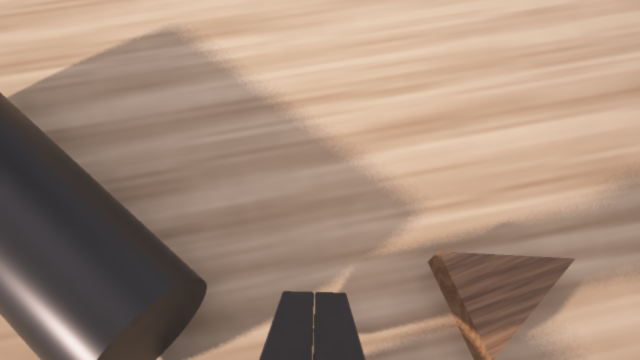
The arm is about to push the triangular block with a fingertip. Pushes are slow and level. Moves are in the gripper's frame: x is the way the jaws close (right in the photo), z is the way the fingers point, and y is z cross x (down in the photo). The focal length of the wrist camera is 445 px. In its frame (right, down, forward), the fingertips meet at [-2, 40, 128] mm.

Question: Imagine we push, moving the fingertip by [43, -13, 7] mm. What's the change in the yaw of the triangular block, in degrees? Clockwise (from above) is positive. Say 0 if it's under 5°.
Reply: 21

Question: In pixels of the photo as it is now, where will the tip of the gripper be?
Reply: [456, 273]

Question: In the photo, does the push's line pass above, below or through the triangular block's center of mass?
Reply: Above it

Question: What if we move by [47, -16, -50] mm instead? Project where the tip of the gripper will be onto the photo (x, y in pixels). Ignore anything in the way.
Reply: [583, 356]

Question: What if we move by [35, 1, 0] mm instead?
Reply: [434, 325]
